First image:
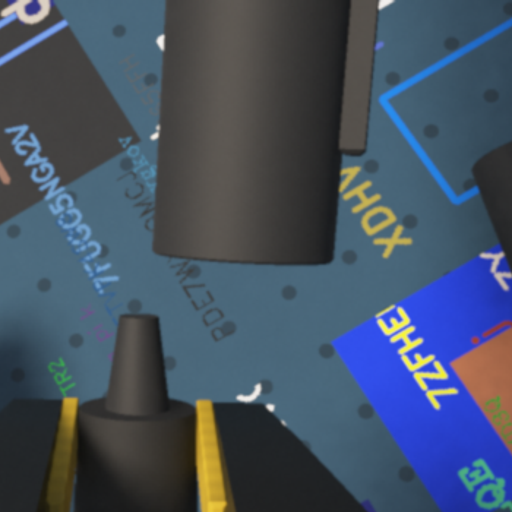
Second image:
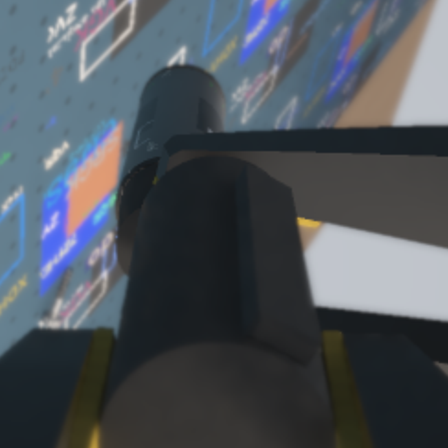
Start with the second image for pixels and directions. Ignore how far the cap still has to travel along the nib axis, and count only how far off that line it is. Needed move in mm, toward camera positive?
-10.0 mm

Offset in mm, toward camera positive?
10.0 mm

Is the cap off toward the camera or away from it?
toward

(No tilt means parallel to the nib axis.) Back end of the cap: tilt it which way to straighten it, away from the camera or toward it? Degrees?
Away from the camera, 2.0°

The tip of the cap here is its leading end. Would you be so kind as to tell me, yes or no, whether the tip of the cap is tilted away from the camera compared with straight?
Yes

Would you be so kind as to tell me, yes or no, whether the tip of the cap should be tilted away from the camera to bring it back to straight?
No

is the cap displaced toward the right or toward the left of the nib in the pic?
toward the right

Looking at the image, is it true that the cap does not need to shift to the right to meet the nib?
Yes

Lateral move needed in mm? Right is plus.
-6.7 mm
